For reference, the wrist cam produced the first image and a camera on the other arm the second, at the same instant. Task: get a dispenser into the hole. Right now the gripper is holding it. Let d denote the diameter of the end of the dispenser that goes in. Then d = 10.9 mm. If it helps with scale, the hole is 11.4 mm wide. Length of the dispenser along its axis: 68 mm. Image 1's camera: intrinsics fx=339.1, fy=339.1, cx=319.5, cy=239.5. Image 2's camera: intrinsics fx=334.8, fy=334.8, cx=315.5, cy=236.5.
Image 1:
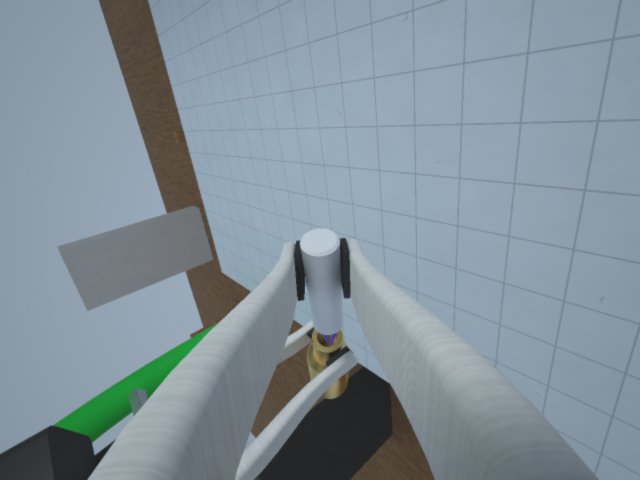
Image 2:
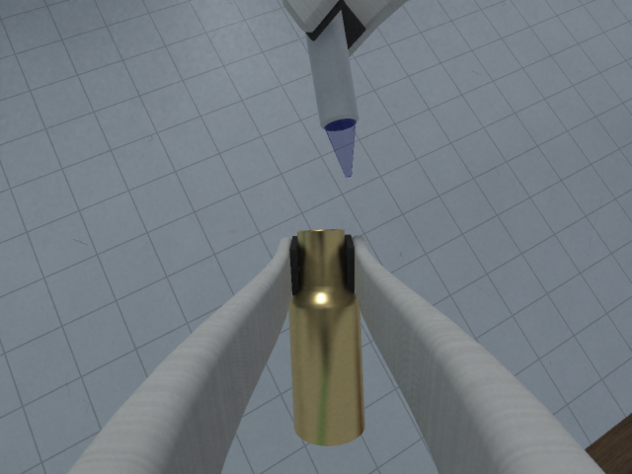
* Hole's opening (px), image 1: [327, 336]
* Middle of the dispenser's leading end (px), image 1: [330, 343]
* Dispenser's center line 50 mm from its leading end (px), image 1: [323, 275]
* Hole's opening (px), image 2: [320, 229]
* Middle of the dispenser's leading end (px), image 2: [348, 176]
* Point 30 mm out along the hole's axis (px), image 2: [317, 146]
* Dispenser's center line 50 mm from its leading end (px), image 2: [325, 34]
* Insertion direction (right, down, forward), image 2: [0.04, 1.00, 0.01]
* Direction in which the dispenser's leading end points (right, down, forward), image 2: [0.16, 0.99, -0.02]
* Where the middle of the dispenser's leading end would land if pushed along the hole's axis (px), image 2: [350, 228]
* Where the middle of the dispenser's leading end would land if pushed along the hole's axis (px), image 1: [330, 357]

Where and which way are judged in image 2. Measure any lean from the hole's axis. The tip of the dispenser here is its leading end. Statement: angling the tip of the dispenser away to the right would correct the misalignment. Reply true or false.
false

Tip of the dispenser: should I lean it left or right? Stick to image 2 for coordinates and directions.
Left.

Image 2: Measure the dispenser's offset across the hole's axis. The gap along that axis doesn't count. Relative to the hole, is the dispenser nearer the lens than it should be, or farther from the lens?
Nearer

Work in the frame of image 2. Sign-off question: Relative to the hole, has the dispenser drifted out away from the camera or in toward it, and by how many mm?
In toward the camera, 4 mm

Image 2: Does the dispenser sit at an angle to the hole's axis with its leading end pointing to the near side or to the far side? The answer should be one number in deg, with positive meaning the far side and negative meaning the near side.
-1

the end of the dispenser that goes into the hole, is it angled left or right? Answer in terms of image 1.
right

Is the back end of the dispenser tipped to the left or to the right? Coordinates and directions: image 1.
left
